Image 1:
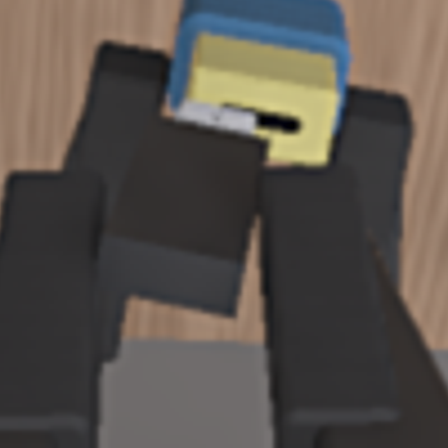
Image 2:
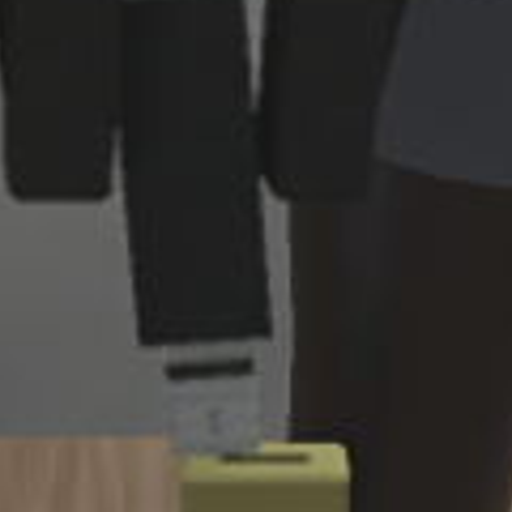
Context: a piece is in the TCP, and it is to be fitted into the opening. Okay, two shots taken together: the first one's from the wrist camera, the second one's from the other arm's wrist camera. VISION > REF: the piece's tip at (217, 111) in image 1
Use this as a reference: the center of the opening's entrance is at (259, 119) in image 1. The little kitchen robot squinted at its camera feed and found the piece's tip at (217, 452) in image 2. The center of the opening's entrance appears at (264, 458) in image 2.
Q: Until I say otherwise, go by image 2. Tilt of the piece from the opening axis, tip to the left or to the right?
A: right
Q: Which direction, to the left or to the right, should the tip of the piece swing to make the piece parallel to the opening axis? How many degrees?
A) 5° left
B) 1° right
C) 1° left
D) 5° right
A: A
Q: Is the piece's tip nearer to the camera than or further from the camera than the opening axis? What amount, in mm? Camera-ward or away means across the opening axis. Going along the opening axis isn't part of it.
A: 0 mm
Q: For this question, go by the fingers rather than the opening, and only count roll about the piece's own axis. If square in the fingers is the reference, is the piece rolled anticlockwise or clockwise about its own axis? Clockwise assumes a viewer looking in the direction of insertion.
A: clockwise
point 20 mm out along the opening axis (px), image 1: (261, 216)
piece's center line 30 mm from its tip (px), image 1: (173, 260)
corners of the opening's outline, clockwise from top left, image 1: (219, 102), (303, 117), (299, 136), (215, 121)
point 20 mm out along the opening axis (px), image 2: (264, 181)
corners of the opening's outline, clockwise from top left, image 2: (217, 454), (311, 454), (312, 462), (216, 462)
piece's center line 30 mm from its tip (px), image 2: (178, 29)
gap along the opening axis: 0 mm
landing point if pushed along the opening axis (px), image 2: (217, 457)
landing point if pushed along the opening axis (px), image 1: (218, 109)
